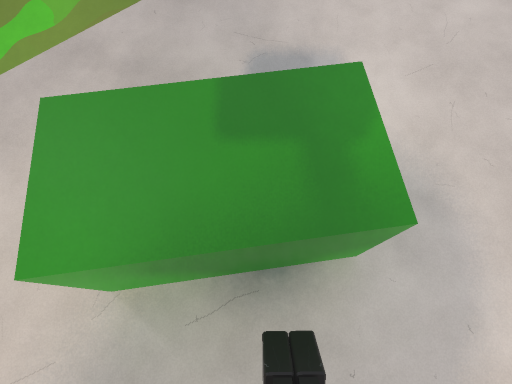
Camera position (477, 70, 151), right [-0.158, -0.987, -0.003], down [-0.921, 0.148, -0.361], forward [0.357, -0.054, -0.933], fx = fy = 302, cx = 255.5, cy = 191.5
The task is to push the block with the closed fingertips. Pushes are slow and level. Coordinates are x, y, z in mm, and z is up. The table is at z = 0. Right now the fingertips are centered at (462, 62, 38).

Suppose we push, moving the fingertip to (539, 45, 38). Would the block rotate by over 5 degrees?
Yes.
